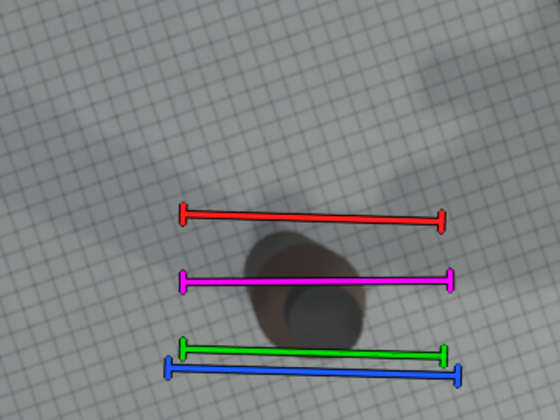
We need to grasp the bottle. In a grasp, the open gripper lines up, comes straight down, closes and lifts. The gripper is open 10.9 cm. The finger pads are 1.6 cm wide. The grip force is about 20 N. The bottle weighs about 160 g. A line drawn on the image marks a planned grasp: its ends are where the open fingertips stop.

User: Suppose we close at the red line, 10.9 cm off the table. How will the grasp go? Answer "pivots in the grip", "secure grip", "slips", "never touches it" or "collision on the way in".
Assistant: never touches it
